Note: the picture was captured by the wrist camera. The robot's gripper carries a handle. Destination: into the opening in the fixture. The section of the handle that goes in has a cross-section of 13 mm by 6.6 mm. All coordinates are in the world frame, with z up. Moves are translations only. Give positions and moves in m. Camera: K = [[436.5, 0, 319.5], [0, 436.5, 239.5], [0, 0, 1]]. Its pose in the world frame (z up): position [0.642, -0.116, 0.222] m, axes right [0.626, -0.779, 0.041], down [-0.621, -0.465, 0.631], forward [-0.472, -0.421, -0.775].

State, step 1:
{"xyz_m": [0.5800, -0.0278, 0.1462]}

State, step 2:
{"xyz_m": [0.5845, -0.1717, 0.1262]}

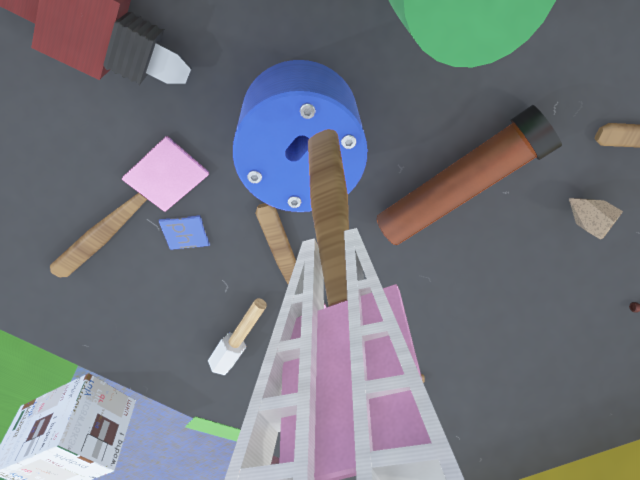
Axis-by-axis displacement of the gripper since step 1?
[0.0045, -0.1439, -0.0200]

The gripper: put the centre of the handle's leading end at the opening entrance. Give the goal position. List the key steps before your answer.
Now at [0.5845, -0.1717, 0.1262]
Move by [-0.0158, 0.0009, -0.0116]
x: 0.5845 - 0.0158 = 0.5687
y: -0.1717 + 0.0009 = -0.1708
z: 0.1262 - 0.0116 = 0.1146
Answer: [0.5687, -0.1708, 0.1146]

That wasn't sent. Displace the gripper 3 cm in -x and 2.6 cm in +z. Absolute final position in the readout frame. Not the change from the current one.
[0.5545, -0.1717, 0.1522]
